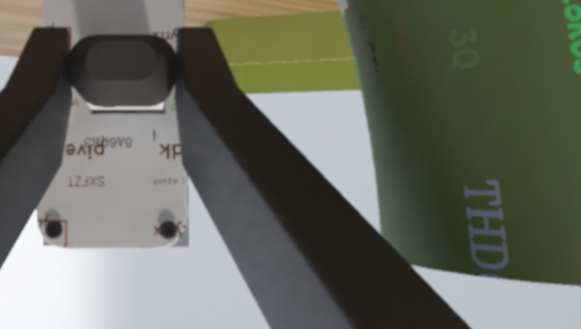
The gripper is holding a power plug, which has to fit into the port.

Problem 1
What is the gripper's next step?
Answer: It's lined up and straight, so push it straight in.
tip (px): [127, 88]
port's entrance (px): [128, 90]
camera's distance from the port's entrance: 18.2 cm
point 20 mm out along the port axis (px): [126, 80]
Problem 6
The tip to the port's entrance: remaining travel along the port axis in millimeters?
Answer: Can't tell exactly from nearly end-on: probably 0 to 15 mm. A look from the side would help.
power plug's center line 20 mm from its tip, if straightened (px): [125, 77]
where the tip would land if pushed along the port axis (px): [127, 91]
